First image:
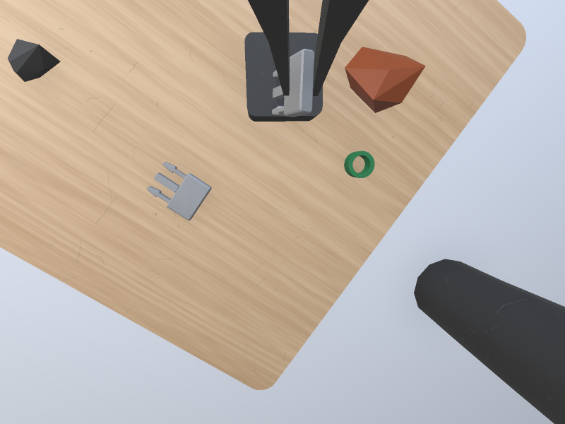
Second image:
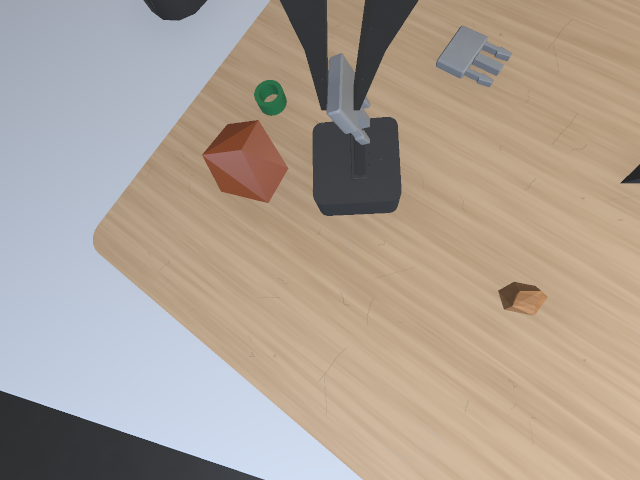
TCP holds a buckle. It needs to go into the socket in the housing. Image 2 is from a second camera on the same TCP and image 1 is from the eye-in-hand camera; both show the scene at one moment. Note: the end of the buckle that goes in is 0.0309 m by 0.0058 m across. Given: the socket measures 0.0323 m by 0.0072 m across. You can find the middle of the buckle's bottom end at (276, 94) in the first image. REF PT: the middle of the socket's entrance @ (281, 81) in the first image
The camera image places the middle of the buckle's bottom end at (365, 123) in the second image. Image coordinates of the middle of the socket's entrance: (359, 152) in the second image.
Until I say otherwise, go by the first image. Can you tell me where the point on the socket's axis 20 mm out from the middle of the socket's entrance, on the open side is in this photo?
(283, 73)
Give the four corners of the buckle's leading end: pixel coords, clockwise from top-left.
(272, 72), (280, 73), (279, 114), (271, 114)
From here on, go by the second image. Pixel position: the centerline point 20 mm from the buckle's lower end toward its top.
(352, 106)
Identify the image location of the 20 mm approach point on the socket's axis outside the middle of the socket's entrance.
(358, 138)
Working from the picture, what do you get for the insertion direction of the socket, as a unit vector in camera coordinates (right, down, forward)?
[0.15, 0.18, 0.97]
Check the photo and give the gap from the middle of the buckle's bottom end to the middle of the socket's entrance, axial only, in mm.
14.7
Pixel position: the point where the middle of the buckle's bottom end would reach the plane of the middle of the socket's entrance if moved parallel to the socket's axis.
(366, 135)
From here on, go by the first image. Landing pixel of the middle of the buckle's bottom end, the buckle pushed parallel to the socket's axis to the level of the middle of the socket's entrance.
(274, 98)
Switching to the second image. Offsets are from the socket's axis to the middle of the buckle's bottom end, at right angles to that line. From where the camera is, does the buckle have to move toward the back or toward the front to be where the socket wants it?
front
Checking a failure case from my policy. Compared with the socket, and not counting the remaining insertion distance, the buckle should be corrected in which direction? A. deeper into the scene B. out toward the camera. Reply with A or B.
B
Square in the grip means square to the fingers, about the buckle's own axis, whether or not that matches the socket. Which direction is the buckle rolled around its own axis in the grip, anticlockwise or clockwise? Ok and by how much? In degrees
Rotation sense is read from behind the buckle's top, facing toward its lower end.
1.2 degrees clockwise
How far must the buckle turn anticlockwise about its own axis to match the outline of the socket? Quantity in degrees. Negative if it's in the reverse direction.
+2.7
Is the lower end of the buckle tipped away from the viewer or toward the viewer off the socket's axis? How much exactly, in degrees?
3.0 degrees toward
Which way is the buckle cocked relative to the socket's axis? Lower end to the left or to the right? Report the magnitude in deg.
21.3 degrees right
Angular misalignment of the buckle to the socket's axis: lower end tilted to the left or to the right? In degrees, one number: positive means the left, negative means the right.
-21.3
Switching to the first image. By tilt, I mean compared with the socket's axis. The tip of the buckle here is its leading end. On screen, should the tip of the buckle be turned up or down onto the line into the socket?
down
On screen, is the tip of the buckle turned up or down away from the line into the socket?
up
